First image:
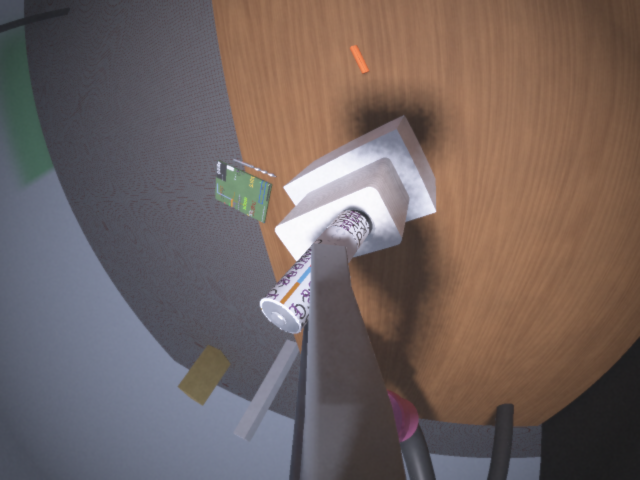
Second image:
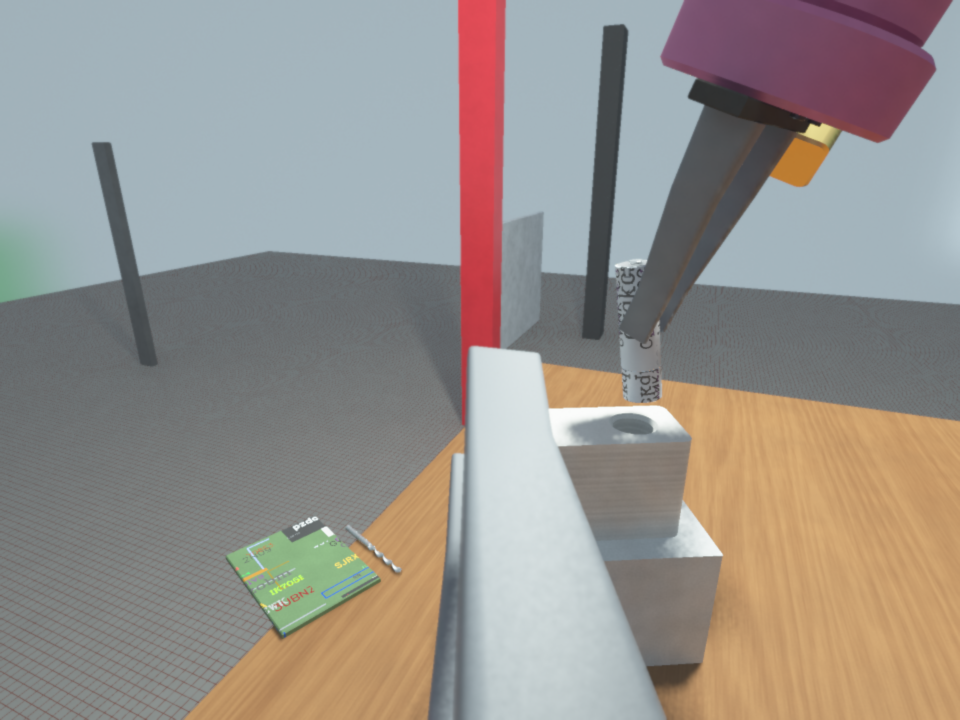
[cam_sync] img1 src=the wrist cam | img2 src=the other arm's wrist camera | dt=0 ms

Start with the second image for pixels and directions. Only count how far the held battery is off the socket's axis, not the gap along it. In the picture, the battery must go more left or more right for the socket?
More left

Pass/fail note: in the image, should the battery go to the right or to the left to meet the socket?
To the left

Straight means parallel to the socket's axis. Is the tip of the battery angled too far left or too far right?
Too far right

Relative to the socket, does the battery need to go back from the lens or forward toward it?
Forward toward the lens, 7.5 mm.
